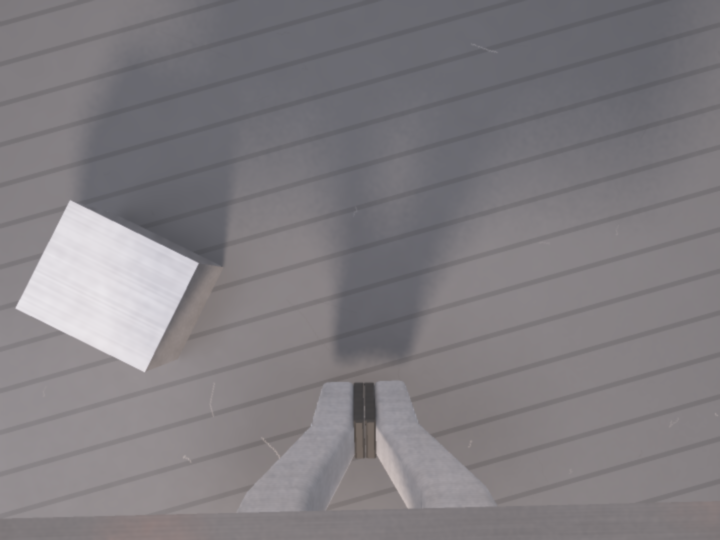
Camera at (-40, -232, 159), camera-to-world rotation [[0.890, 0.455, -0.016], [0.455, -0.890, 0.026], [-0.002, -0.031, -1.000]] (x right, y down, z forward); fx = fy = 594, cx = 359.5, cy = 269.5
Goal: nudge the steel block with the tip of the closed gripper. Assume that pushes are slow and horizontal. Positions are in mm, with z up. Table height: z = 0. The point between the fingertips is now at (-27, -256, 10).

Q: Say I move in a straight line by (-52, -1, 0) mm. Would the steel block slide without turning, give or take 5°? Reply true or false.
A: true
